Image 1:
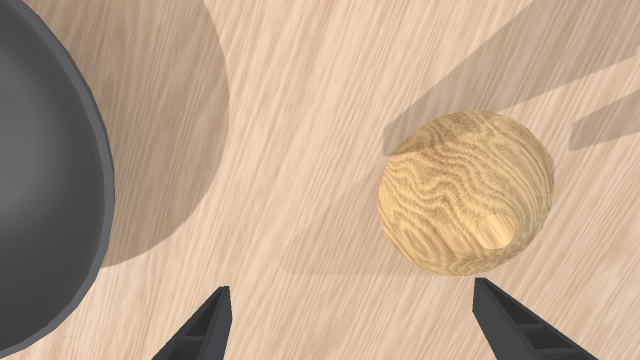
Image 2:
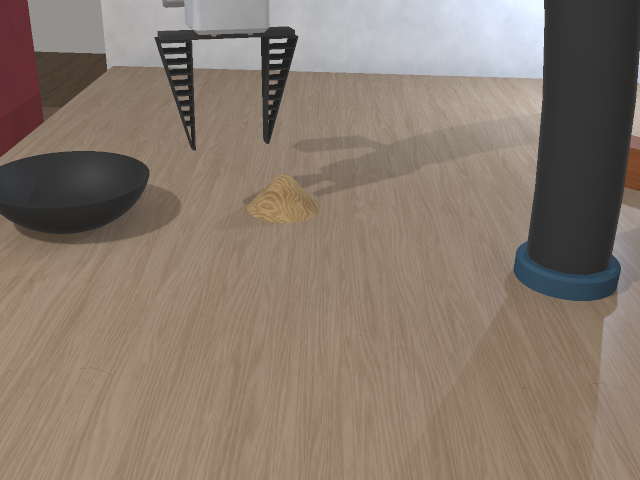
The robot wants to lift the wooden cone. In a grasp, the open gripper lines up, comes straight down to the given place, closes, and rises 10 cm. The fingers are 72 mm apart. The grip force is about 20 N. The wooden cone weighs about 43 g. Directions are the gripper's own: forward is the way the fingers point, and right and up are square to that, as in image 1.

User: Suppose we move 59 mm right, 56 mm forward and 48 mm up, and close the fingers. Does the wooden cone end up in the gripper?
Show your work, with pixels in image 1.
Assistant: Open fingertips: [400, 104] and [590, 98]
Their height above the table: 20 mm
Way in: clear.
Between the pads: nothing. They close 19 mm to the side of it.
Answer: No.

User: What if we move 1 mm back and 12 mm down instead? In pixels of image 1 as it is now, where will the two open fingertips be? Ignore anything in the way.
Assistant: [233, 339] and [472, 330]
